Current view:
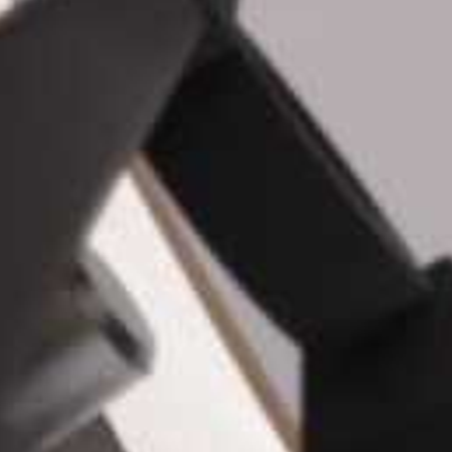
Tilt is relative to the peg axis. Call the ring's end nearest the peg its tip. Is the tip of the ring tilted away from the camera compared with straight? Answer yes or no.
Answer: yes
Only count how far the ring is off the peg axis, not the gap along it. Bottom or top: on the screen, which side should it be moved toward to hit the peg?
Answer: bottom
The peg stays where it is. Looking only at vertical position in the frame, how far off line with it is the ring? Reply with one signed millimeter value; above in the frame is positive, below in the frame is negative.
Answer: +0.9 mm
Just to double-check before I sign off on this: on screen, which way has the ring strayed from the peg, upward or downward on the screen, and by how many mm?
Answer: Upward, 0.9 mm
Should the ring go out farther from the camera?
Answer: Yes
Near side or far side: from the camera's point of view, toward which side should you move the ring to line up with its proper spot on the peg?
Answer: Far side
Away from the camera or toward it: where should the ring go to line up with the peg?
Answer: Away from it
